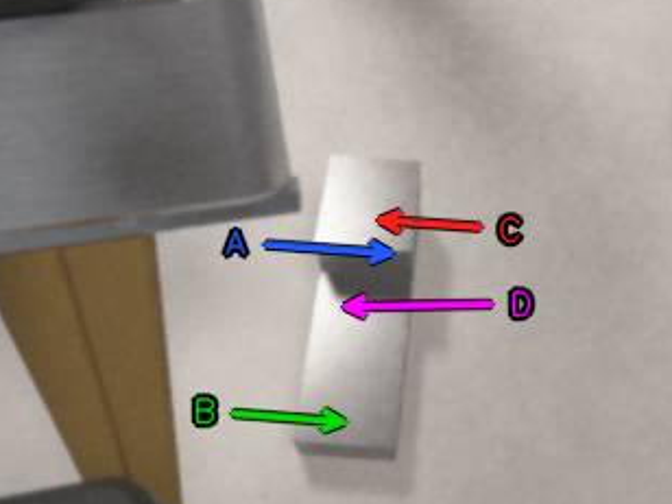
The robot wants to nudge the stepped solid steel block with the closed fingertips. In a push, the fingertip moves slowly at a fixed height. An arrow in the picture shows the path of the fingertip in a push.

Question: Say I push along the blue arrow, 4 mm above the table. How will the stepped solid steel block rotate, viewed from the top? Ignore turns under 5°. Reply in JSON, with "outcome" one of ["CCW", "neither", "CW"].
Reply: {"outcome": "CW"}
